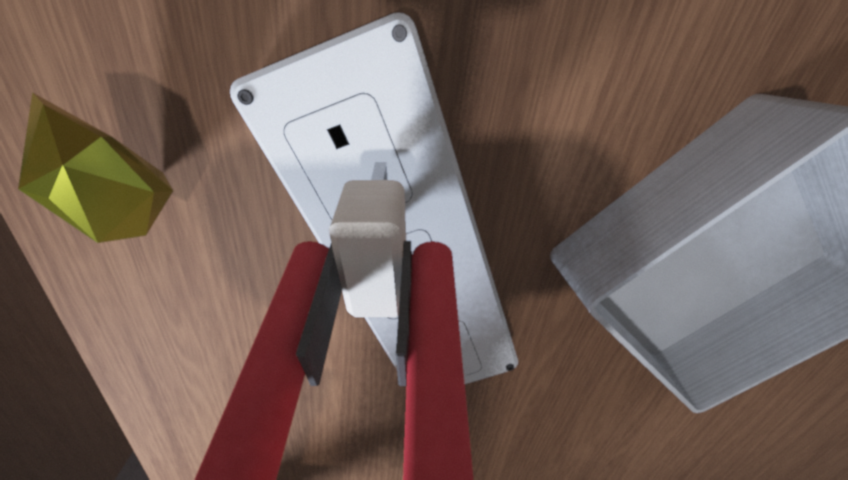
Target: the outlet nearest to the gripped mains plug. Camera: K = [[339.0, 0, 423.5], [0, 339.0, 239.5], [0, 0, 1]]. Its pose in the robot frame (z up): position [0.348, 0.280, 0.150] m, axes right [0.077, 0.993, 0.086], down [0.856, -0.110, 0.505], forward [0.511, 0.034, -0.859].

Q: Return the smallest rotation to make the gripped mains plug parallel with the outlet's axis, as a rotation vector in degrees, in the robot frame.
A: [-6, -10, 0]

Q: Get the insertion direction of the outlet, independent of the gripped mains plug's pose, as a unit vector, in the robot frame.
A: [0.00, 0.00, -1.00]

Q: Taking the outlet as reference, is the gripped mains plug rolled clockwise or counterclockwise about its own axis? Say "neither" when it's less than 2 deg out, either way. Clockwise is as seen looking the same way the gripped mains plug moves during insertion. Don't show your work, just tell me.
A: Clockwise

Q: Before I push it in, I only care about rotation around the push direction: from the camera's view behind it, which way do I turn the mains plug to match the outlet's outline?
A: Counterclockwise

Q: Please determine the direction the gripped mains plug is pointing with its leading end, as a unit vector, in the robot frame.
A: [-0.17, 0.10, -0.98]

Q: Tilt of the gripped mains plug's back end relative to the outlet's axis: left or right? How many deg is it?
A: 2 deg left

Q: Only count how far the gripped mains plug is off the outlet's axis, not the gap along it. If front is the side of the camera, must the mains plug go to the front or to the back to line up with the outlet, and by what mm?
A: To the front, 7.9 mm.

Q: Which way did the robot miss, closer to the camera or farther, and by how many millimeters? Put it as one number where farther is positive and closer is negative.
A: +7.9 mm

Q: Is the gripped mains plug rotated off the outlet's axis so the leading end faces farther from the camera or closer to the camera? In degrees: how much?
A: 11 deg closer

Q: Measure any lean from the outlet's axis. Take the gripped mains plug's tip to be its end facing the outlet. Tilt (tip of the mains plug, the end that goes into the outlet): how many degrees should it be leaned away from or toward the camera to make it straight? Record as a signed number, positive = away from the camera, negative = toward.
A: 11°

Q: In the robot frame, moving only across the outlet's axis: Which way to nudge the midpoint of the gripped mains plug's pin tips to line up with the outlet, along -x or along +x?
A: -x
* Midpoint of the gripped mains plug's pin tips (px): [383, 195]
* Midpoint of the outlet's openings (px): [351, 165]
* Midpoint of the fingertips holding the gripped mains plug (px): [373, 257]
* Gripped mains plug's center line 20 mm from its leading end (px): [378, 228]
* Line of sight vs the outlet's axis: 19 deg
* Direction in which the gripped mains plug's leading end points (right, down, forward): [0.00, -0.65, 0.76]
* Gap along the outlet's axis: 3.7 mm
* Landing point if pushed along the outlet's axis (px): [384, 191]
